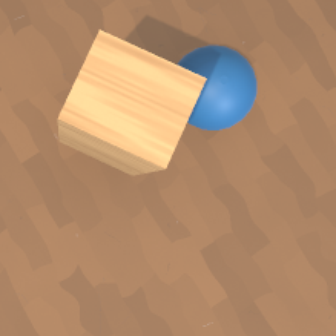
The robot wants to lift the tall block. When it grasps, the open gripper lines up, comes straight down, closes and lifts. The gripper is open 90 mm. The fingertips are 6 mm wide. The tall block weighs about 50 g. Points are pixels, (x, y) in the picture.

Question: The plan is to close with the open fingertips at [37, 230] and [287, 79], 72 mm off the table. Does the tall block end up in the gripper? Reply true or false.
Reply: false
